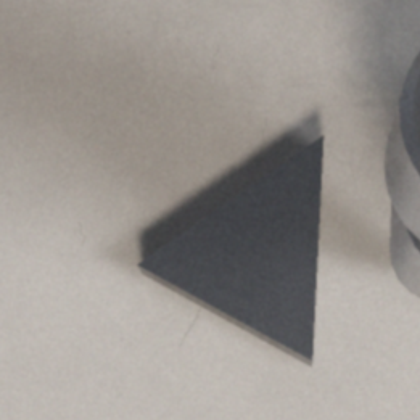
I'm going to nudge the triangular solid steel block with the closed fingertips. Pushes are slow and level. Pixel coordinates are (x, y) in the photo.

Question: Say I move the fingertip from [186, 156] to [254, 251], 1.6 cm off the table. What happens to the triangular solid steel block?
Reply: It slides along with almost no turn.
